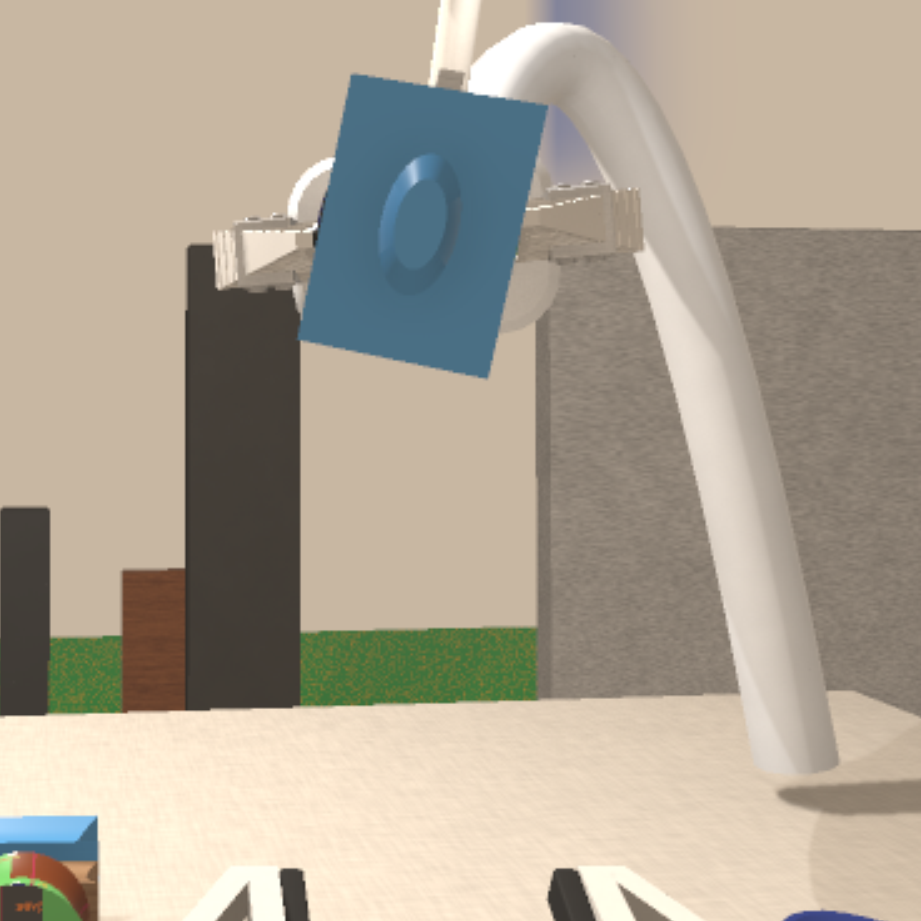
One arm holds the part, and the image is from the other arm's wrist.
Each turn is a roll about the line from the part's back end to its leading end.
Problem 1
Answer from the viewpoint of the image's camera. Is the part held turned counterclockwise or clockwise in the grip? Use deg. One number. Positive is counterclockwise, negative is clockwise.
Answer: -16.5
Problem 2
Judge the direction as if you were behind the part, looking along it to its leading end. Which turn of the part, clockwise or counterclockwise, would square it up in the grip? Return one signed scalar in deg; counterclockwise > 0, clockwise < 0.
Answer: -16.5
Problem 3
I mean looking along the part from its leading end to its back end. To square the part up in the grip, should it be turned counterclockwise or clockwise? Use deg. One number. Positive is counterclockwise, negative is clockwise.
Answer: 16.5
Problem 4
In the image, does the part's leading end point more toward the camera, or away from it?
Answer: toward
